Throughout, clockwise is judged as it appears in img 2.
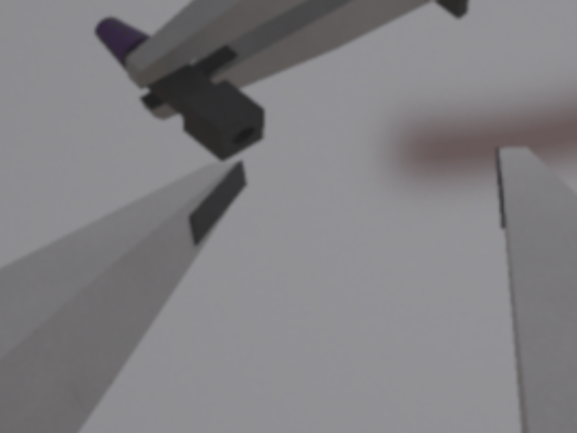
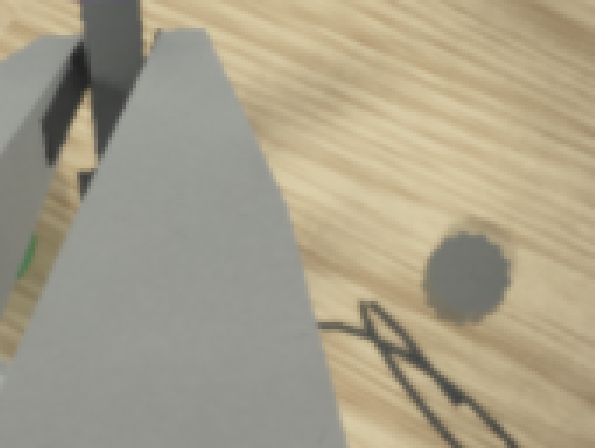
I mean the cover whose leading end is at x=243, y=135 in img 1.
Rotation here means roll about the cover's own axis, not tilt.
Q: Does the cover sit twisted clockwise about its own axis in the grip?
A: no
